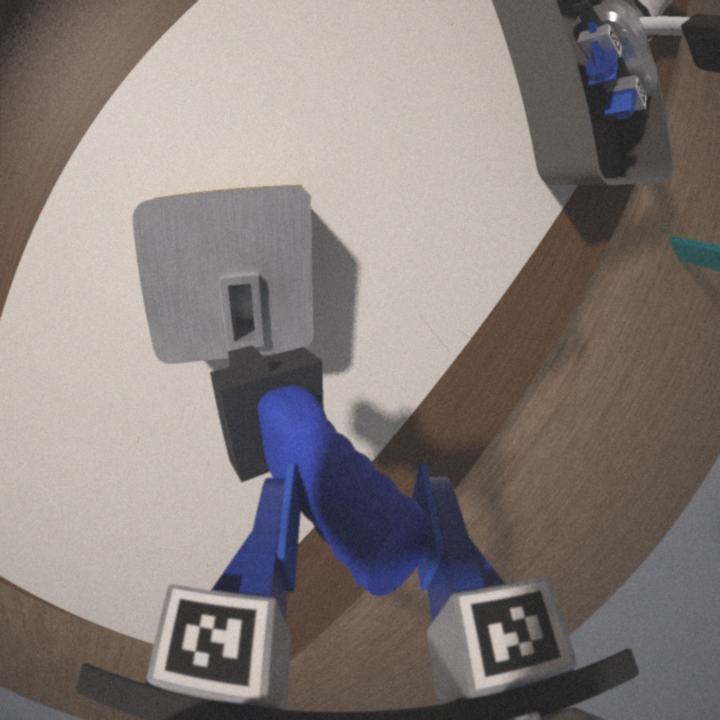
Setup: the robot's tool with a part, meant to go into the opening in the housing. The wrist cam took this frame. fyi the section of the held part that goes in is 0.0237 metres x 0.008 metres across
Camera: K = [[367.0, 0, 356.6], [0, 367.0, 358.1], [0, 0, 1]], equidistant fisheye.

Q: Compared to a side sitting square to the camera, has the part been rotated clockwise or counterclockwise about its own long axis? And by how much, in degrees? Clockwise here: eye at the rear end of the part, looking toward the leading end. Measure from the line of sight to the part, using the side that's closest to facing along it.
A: clockwise, 25°
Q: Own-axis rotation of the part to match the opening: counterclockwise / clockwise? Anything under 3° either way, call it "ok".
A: ok
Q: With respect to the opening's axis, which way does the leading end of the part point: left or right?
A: left
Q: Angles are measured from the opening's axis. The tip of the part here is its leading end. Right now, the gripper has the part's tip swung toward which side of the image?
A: Left
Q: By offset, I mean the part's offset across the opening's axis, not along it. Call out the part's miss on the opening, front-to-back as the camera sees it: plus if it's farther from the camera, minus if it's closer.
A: +9 mm
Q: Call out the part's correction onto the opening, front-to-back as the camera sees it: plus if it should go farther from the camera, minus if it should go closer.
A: -9 mm
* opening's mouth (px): x=242, y=313
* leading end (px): x=241, y=376
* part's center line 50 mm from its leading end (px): x=314, y=466
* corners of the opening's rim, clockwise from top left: x=227, y=285, x=250, y=283, x=256, y=340, x=234, y=342
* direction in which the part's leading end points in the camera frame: [-0.57, -0.38, 0.72]
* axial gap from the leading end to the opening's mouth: 37 mm
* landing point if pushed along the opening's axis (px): x=243, y=333
